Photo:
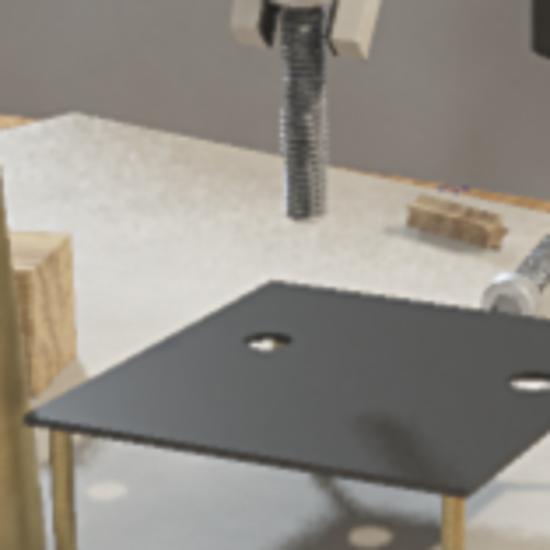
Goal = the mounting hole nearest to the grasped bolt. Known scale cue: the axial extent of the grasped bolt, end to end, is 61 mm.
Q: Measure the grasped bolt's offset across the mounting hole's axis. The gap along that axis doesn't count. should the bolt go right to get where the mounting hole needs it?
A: no
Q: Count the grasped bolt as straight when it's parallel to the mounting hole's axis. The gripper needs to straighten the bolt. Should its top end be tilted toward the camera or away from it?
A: away
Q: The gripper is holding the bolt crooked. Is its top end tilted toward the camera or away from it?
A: toward
